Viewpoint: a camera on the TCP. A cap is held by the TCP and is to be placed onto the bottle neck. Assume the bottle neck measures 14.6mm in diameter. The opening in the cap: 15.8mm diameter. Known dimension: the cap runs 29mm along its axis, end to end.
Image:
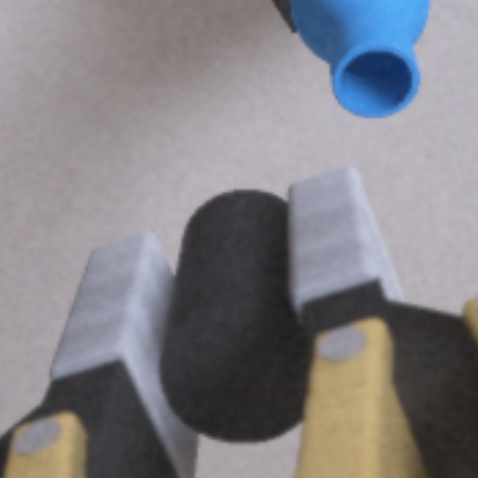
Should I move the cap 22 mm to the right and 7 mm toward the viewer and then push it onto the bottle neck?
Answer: No. Swing the cap's tail end 11 degrees away from the viewer, pivoting on its leading end. Then make that move, and push it straight on.
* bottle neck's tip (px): (376, 82)
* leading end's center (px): (247, 248)
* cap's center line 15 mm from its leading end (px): (244, 306)
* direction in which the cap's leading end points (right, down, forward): [0.03, -0.28, 0.96]
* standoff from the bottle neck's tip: 30 mm
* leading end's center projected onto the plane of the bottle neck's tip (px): (248, 130)
